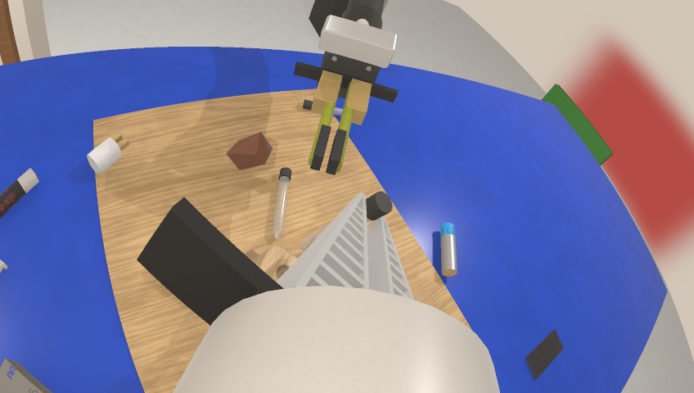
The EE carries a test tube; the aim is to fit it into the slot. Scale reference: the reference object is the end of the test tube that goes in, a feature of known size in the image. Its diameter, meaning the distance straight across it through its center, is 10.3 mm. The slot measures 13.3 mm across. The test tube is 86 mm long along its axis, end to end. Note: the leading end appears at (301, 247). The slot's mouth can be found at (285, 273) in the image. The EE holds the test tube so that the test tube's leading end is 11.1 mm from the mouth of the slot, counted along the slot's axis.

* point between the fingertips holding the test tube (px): (368, 206)
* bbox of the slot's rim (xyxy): [277, 265, 293, 282]
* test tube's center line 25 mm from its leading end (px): (320, 237)
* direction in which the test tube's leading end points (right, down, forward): [-0.60, 0.39, 0.69]
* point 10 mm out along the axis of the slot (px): (292, 271)
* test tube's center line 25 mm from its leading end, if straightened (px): (320, 238)
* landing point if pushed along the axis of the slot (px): (293, 251)
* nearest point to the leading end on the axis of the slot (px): (293, 270)

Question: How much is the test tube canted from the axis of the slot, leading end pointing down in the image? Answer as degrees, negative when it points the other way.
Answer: +1.0

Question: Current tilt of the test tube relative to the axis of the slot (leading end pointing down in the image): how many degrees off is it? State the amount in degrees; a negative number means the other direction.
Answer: +1.0

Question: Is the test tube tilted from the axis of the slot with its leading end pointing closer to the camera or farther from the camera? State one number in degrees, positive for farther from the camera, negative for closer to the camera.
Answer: -0.9

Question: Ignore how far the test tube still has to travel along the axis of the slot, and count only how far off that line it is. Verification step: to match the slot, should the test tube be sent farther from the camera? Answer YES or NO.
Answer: NO

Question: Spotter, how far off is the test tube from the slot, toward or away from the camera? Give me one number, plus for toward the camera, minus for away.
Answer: -14.7 mm
